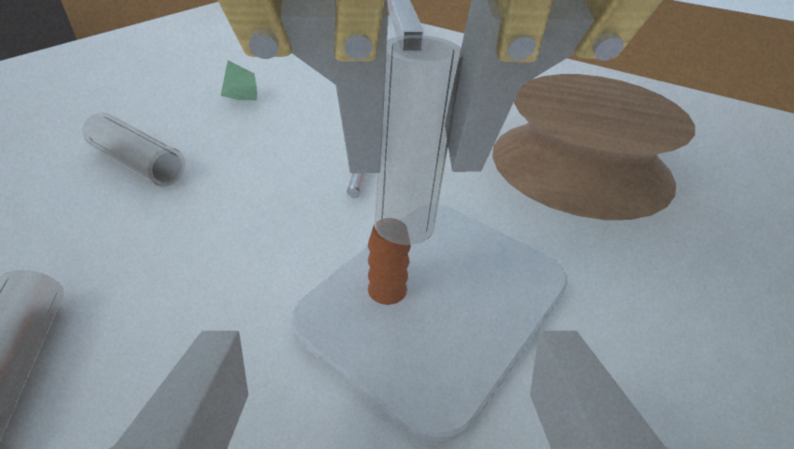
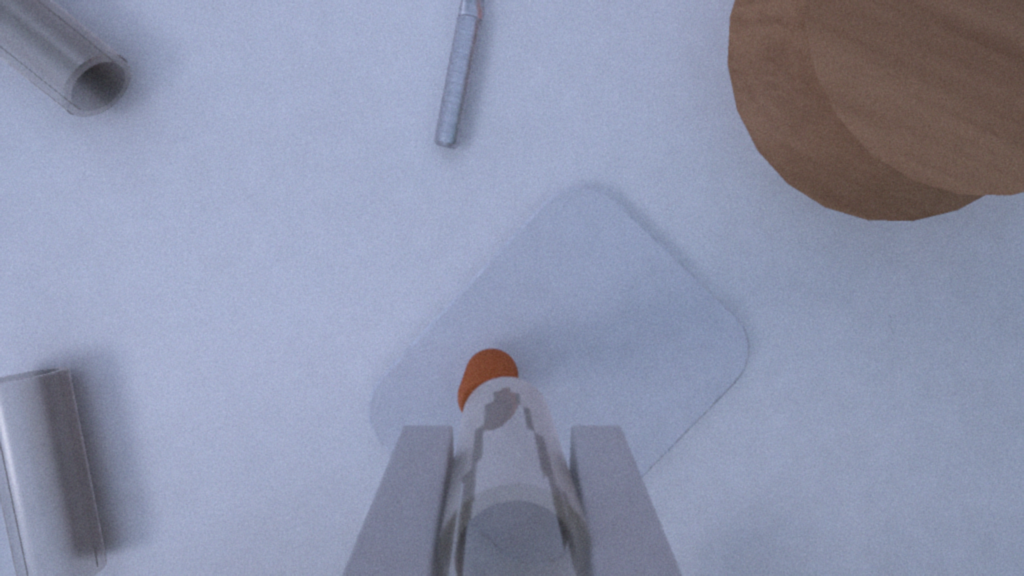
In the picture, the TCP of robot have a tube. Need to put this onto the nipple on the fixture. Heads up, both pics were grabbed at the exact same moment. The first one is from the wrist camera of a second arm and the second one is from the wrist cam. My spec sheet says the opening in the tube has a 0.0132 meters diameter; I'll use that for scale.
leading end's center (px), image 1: [404, 224]
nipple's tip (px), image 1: [389, 229]
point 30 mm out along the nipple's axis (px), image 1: [393, 136]
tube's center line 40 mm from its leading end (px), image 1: [418, 88]
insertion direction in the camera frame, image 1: [-0.03, 0.76, 0.65]
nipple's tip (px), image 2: [487, 405]
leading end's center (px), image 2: [506, 420]
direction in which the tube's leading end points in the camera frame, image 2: [-0.03, -0.09, 1.00]
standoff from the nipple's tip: 3.1 mm
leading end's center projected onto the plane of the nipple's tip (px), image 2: [506, 415]
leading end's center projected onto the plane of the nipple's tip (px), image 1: [403, 233]

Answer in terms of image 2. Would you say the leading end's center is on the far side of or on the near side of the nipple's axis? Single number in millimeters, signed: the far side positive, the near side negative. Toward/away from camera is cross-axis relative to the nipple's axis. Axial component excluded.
1.5

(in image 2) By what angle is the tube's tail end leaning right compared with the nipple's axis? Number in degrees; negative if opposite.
2

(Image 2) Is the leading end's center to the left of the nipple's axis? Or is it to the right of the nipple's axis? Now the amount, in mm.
right, 4.0 mm

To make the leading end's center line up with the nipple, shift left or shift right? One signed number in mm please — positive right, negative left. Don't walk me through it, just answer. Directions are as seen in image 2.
-4.0
